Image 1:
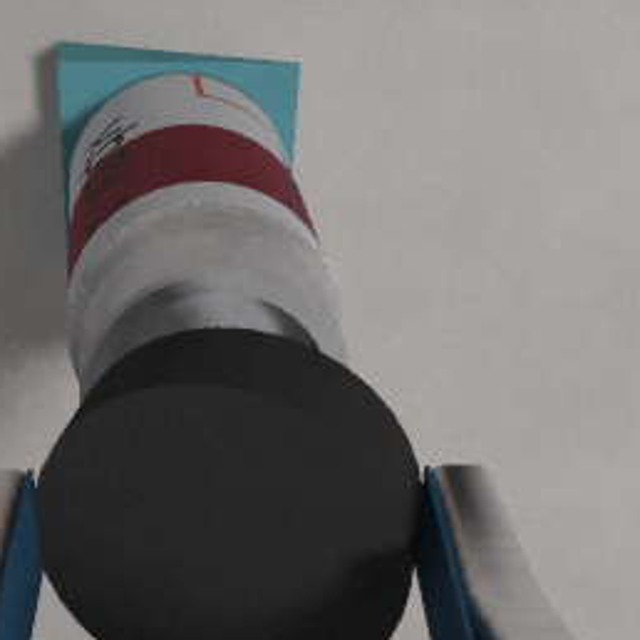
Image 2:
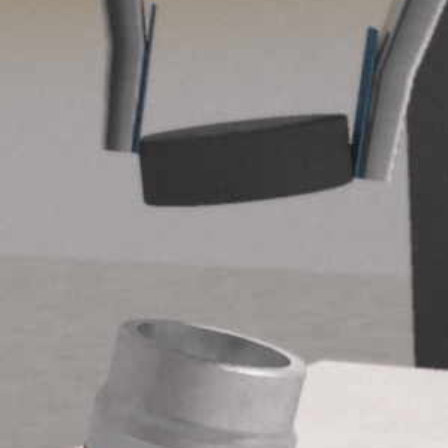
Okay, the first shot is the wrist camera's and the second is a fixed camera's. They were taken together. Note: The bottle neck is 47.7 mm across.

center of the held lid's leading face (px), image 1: (241, 489)
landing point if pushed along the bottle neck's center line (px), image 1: (216, 354)
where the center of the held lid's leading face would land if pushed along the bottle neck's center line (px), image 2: (212, 338)
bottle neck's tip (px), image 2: (213, 344)
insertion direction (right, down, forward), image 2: [-0.20, 0.95, 0.22]
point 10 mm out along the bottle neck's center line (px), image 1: (222, 426)
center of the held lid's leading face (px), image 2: (247, 191)
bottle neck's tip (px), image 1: (216, 394)
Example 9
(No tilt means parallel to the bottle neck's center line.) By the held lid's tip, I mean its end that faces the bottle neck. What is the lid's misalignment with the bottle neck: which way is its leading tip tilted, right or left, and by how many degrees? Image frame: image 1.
Right, 18 degrees
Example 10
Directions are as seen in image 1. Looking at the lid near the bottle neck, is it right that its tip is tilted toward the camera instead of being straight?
No
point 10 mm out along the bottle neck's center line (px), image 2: (222, 306)
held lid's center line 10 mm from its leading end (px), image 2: (243, 151)
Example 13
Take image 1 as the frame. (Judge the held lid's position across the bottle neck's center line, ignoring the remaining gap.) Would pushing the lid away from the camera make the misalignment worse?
No
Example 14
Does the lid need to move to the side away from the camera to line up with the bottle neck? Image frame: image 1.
Yes
